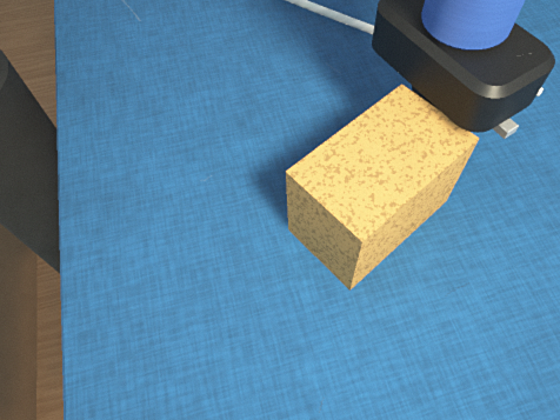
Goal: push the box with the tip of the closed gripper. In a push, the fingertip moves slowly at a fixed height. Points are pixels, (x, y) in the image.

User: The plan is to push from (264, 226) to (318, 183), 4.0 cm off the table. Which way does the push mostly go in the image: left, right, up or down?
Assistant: right

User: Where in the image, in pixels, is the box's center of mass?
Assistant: (375, 188)

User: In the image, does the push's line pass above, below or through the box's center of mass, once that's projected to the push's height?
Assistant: Above it

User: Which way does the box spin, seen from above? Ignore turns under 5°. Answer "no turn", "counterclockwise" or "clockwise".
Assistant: clockwise
